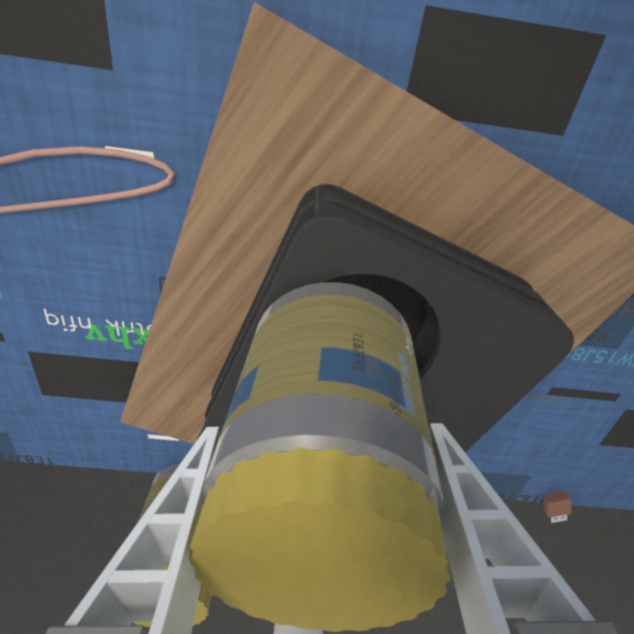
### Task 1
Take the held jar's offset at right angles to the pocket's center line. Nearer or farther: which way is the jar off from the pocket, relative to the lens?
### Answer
Nearer

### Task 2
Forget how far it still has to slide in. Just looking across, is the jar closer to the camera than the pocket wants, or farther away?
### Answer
closer

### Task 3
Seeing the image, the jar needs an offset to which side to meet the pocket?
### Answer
The right

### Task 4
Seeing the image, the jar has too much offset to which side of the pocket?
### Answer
The left

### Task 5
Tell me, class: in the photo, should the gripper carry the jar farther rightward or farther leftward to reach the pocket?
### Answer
It should carry it farther rightward.

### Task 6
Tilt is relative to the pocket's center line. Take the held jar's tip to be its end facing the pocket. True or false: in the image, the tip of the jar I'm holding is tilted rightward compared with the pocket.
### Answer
True

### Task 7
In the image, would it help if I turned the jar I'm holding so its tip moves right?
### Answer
No
